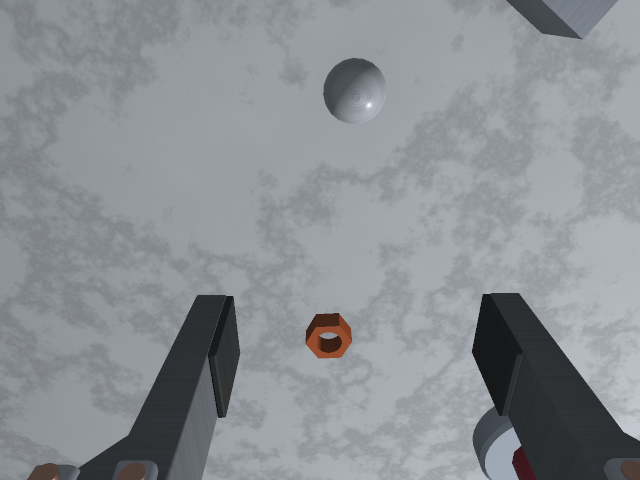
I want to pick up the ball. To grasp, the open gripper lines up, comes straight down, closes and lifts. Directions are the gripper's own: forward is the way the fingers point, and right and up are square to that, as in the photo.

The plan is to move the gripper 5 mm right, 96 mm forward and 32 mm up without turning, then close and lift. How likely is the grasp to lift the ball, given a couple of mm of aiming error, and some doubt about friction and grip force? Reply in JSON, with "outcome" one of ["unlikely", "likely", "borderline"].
{"outcome": "unlikely"}

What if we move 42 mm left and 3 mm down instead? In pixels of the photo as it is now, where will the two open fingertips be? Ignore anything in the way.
[100, 334] and [335, 333]

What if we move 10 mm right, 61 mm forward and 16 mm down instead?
[287, 266] and [451, 264]

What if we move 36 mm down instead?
[247, 410] and [460, 408]

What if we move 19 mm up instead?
[230, 269] and [487, 268]

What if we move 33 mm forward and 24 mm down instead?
[256, 320] and [441, 319]

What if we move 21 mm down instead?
[243, 378] and [466, 376]

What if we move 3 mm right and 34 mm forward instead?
[261, 266] and [457, 265]

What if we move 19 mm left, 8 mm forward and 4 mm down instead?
[183, 321] and [406, 319]
